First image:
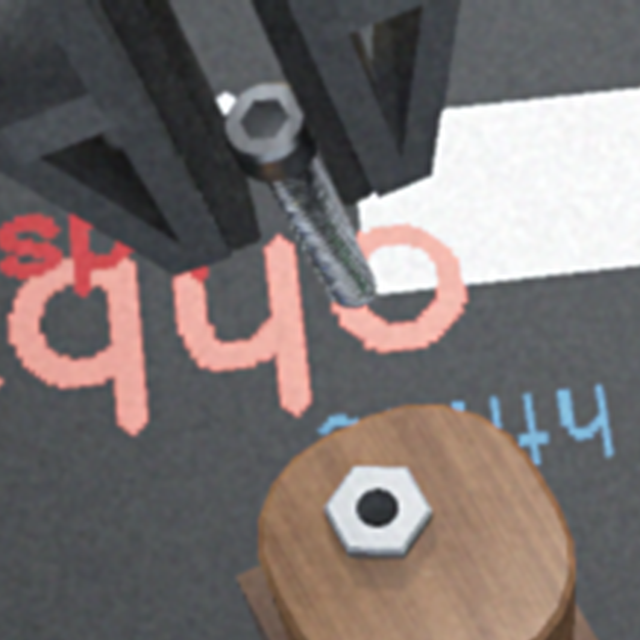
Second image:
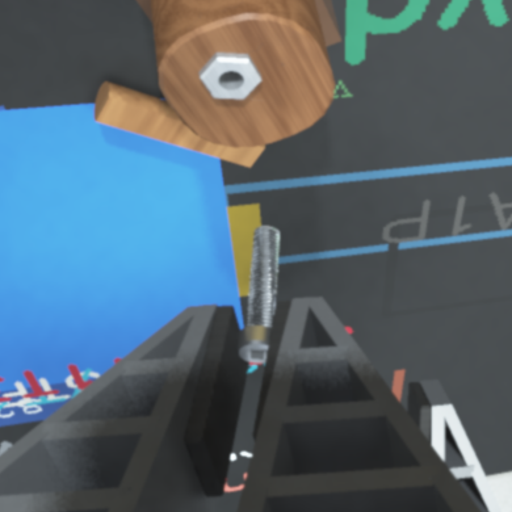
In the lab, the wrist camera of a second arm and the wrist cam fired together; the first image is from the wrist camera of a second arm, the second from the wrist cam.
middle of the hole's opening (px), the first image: (377, 508)
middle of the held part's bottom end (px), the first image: (354, 289)
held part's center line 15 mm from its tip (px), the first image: (294, 175)
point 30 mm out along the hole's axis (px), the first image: (342, 336)
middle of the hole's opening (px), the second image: (231, 80)
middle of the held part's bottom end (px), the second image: (267, 233)
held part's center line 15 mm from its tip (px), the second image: (261, 315)
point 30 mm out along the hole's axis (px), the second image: (252, 215)
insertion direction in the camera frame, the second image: [-0.24, -0.83, 0.50]
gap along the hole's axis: 3.46 cm
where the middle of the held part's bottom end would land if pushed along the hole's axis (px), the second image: (240, 75)
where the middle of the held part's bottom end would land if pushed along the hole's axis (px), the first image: (393, 495)
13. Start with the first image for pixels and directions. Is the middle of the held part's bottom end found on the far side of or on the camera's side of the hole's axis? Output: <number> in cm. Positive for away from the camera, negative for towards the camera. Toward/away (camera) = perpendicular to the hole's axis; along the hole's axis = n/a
0.10
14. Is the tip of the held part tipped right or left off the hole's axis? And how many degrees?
11° right
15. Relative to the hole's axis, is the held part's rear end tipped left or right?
left
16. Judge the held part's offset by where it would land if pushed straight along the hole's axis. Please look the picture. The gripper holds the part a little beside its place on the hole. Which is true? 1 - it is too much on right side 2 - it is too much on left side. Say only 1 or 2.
1
